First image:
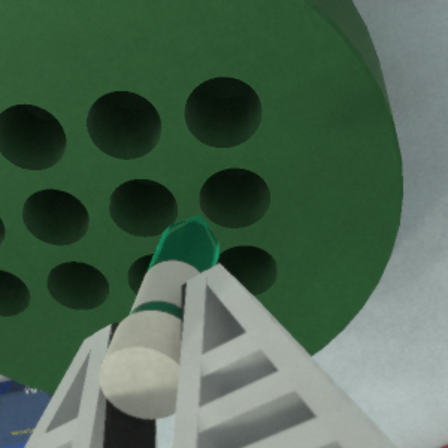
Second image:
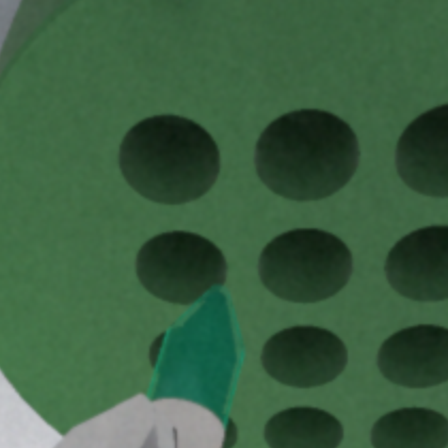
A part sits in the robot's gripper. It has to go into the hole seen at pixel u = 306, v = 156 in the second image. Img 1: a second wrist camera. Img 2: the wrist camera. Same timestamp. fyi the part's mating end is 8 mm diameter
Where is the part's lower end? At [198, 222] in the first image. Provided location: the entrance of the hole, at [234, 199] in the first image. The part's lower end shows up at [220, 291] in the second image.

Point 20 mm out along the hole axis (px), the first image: [232, 279]
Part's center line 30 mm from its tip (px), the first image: [154, 352]
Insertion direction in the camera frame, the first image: [0.09, -0.71, 0.70]
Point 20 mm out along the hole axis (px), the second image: [301, 280]
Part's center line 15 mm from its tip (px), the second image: [187, 407]
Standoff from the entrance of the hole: 17 mm
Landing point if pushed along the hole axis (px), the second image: [230, 189]
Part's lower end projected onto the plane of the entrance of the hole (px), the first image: [203, 156]
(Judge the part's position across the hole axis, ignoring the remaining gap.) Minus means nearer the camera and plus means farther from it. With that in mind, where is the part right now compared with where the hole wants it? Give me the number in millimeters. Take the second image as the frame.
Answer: +4 mm
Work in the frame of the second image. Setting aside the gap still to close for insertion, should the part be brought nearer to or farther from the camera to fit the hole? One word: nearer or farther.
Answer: nearer
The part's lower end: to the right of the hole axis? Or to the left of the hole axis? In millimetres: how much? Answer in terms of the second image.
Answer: Left, 8 mm
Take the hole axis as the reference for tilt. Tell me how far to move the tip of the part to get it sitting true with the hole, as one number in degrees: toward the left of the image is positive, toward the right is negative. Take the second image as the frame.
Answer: 8°
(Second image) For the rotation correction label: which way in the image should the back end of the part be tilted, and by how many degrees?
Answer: Right, 8°
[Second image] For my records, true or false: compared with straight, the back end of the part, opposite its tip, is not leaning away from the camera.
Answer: False
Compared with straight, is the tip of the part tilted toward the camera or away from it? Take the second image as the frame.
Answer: The tip is tilted 6° toward the camera.
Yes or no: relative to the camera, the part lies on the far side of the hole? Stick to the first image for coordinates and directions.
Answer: No
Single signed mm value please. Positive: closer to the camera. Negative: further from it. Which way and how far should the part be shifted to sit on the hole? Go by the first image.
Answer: -7
